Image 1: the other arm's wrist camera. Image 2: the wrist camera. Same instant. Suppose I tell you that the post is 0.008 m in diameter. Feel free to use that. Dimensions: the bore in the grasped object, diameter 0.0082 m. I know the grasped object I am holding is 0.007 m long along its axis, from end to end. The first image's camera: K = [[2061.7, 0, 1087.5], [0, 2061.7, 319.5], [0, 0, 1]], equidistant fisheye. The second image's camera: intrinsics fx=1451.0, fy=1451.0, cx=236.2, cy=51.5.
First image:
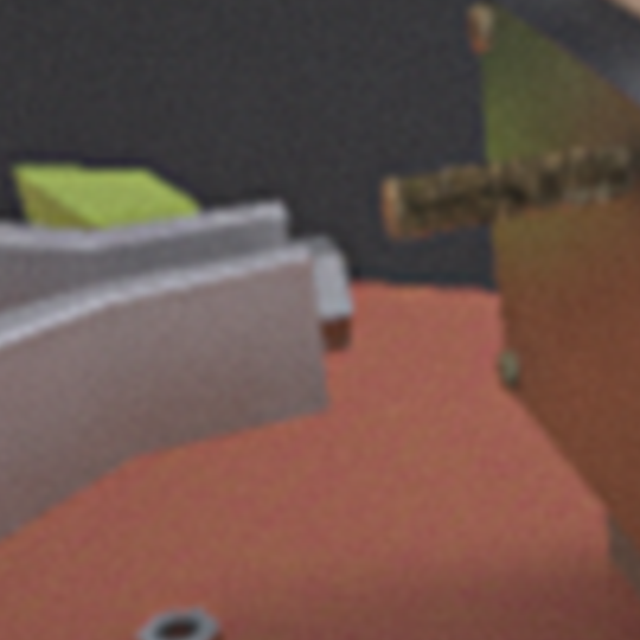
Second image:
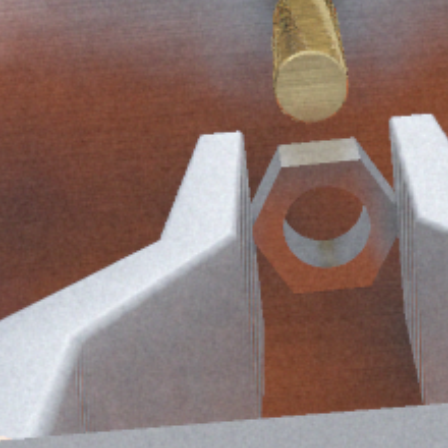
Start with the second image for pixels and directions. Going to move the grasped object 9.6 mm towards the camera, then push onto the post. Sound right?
Yes. It's already straight, so go ahead.
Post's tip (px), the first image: [389, 210]
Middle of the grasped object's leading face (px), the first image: [339, 292]
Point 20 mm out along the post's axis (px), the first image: [237, 237]
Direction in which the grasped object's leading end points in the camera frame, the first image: [0.83, -0.19, 0.52]
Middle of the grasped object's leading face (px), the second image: [322, 201]
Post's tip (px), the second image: [311, 87]
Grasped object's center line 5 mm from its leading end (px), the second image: [325, 220]
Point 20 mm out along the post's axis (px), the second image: [316, 150]
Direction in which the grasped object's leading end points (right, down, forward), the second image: [-0.01, -0.25, 0.97]
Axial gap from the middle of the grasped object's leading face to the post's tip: 7.7 mm
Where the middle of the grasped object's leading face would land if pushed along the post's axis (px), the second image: [319, 175]
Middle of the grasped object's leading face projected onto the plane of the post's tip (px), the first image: [396, 281]
